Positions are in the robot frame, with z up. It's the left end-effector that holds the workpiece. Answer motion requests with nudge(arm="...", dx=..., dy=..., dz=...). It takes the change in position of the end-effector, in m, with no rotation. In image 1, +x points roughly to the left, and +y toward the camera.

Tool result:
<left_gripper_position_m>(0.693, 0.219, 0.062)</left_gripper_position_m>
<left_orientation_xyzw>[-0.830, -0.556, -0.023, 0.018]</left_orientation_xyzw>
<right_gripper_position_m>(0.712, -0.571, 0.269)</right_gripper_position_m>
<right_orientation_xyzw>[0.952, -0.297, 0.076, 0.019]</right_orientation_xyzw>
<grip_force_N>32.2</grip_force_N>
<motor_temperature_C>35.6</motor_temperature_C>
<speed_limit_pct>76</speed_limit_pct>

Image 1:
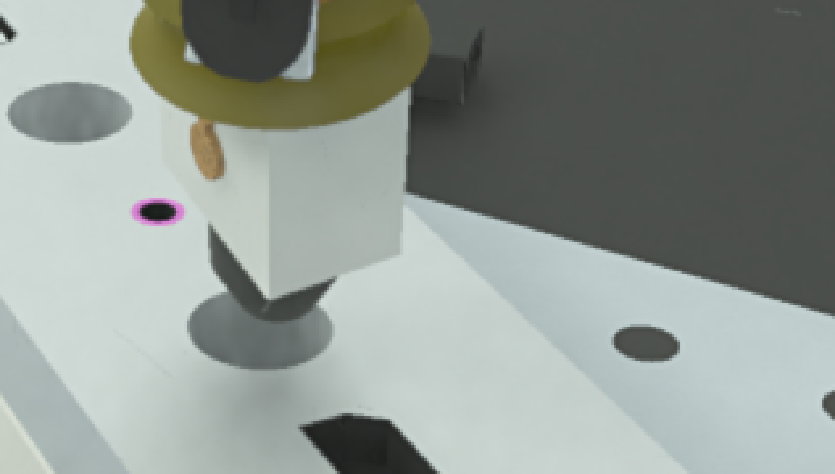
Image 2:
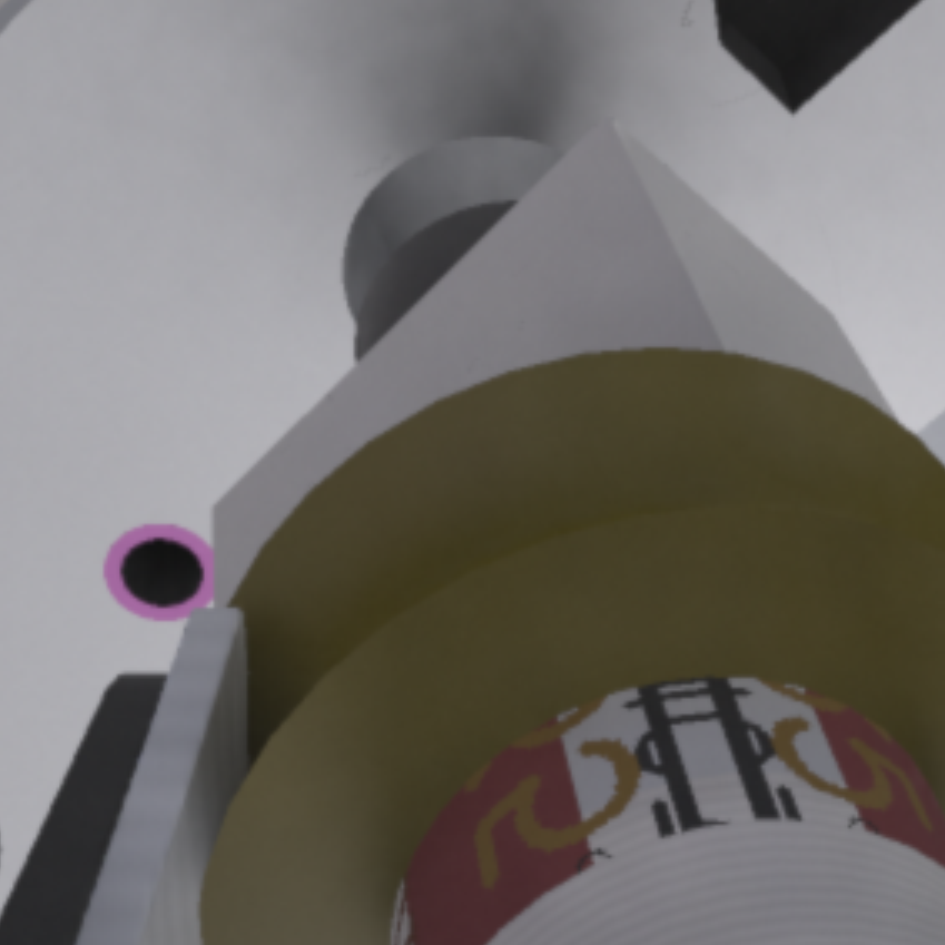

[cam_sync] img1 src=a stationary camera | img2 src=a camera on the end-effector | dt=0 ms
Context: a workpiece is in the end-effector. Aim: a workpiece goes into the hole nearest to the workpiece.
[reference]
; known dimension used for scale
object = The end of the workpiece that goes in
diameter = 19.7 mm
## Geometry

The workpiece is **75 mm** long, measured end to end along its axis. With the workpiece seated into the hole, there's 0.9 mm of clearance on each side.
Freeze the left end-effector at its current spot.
nudge(arm="left", dx=0.000, dy=0.000, dz=0.000)
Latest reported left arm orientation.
[-0.830, -0.556, -0.023, 0.018]
